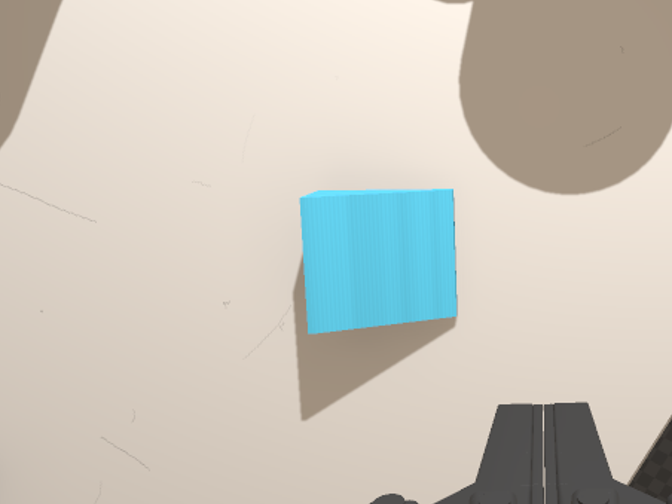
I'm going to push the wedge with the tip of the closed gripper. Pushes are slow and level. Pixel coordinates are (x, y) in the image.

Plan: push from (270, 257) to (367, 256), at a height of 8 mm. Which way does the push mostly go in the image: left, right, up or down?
right

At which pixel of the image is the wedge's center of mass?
(367, 257)

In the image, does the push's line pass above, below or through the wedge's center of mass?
Through it

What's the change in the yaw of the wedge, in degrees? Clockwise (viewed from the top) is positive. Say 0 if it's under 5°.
0
